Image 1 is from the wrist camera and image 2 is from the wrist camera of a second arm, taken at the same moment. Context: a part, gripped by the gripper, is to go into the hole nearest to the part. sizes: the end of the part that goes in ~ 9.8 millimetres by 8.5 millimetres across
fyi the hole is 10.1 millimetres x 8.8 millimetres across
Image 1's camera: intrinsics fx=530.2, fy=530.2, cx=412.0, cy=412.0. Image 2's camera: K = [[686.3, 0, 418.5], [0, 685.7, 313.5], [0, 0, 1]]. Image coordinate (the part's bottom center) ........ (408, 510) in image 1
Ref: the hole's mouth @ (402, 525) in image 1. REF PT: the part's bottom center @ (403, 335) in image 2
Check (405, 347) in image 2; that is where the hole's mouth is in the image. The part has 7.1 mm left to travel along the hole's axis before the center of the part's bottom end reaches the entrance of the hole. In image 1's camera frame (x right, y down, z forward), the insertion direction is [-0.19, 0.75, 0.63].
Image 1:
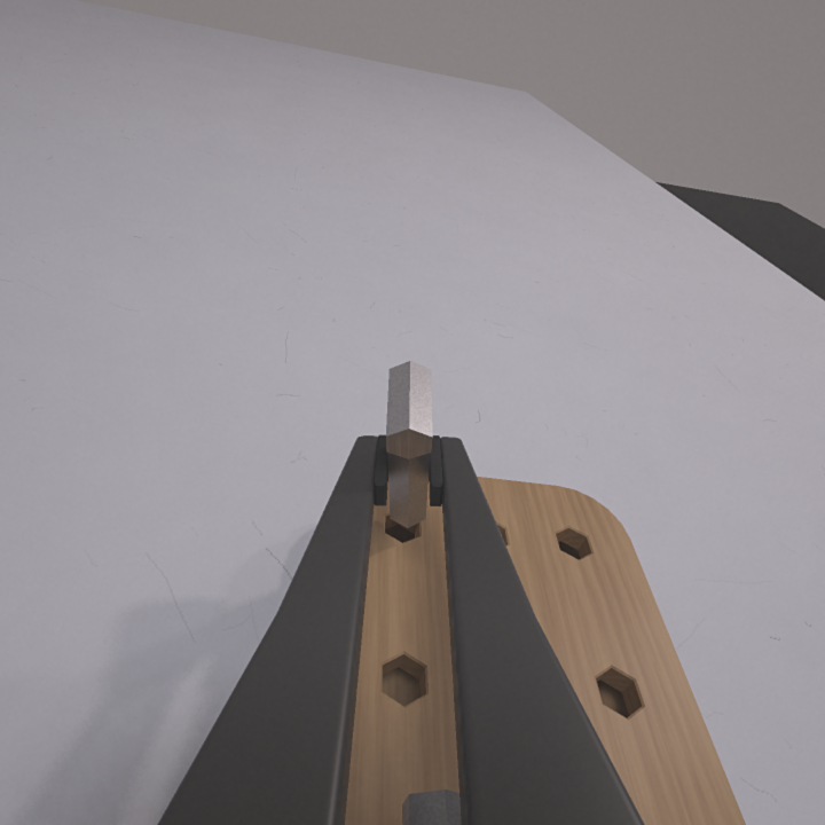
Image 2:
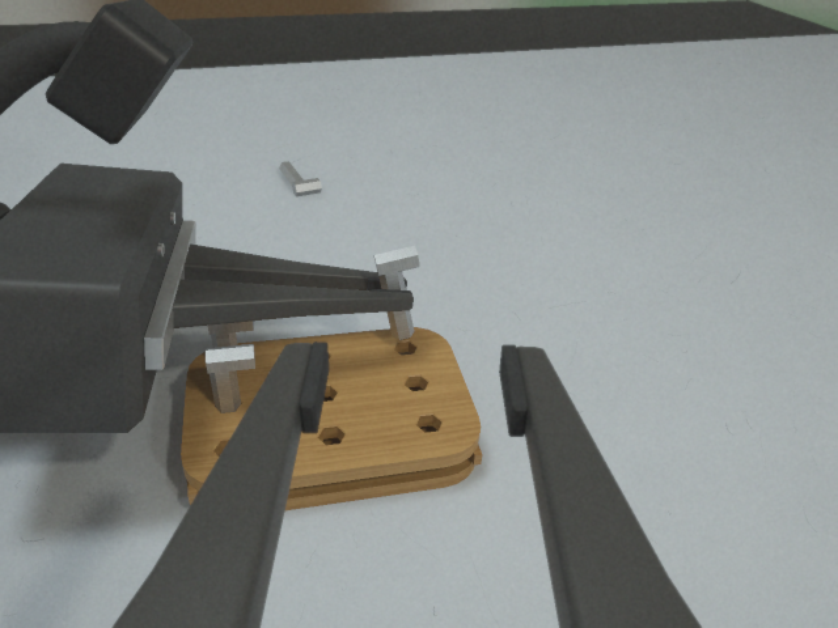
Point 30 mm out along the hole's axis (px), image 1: (427, 439)
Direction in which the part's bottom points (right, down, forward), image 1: [-0.01, 0.63, 0.78]
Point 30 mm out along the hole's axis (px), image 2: (408, 291)
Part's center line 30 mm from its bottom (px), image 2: (390, 272)
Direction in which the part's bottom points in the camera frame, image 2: [0.17, 0.86, 0.48]
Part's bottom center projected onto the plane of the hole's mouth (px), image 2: (402, 347)
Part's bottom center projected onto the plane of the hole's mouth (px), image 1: (402, 528)

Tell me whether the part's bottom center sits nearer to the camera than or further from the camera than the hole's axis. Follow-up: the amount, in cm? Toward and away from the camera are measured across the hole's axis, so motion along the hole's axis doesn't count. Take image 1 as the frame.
Nearer, 0.10 cm

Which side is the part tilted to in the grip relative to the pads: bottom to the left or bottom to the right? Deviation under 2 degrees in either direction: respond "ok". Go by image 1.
ok

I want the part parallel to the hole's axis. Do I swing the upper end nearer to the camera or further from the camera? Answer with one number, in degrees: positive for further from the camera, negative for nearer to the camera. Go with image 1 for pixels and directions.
12.8

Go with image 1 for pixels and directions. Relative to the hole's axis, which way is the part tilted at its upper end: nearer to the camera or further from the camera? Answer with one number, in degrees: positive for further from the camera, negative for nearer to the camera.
-12.8

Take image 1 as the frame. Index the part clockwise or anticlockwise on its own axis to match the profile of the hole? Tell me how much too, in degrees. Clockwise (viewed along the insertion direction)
Anticlockwise, 0.7 degrees

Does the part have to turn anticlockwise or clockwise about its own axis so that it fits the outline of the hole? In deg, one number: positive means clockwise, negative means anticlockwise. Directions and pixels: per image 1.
-0.7

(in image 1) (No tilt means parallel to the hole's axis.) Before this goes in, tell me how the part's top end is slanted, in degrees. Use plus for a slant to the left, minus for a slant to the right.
+7.3°

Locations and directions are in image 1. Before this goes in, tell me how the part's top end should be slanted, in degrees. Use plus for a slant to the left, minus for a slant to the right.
-7.3°

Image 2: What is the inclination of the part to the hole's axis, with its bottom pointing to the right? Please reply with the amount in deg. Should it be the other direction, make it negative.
12.7

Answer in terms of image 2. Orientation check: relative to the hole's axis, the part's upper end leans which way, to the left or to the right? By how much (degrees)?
Left, 12.7 degrees
